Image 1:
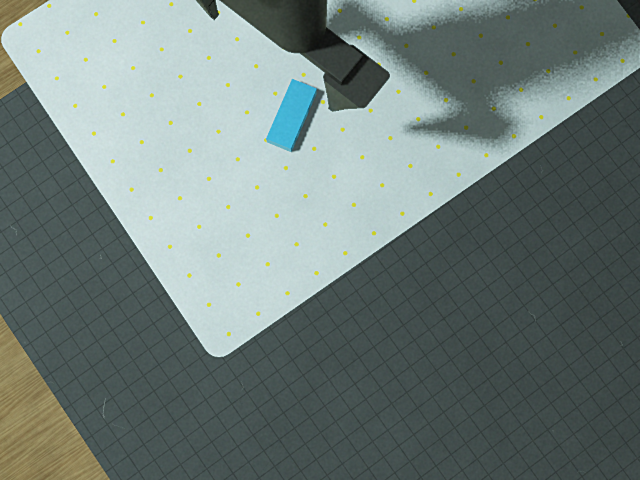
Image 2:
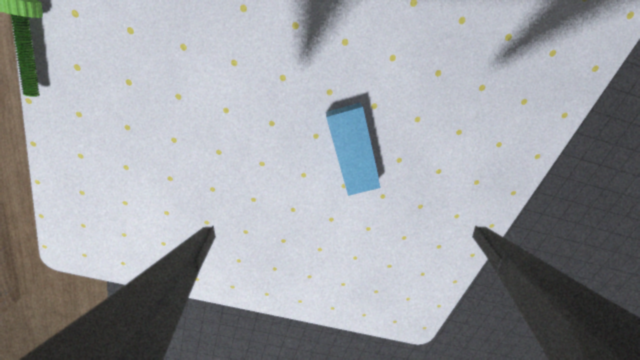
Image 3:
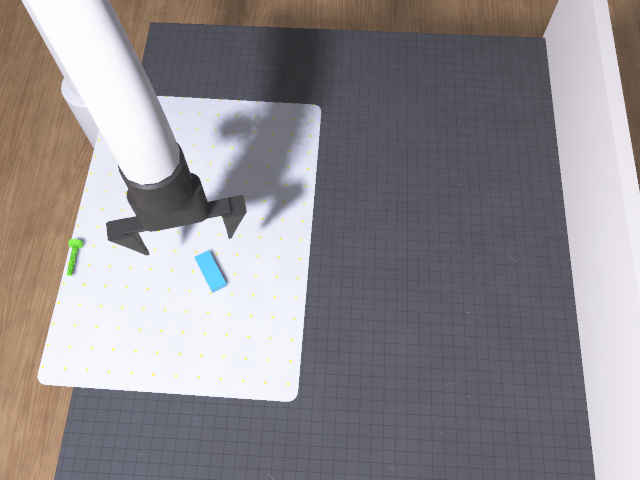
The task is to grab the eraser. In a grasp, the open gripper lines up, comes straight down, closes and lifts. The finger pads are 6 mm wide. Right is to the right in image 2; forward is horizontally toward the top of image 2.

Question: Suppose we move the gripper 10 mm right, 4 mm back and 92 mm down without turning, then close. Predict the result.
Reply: It's held firmly, and lifts cleanly.

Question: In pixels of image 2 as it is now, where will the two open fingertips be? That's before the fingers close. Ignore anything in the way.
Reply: (272, 153) and (426, 153)

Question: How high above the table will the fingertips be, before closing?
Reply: 6 mm

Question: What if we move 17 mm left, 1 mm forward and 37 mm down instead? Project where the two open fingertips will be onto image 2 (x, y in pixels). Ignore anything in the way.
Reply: (202, 186) and (407, 185)

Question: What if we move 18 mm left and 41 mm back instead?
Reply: (189, 305) and (414, 304)

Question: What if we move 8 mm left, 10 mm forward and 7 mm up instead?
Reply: (183, 218) and (465, 218)

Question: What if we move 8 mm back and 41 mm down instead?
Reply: (240, 196) and (435, 196)

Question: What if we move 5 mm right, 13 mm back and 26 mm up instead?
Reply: (211, 307) and (511, 307)

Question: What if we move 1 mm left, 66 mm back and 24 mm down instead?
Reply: (242, 302) and (426, 302)
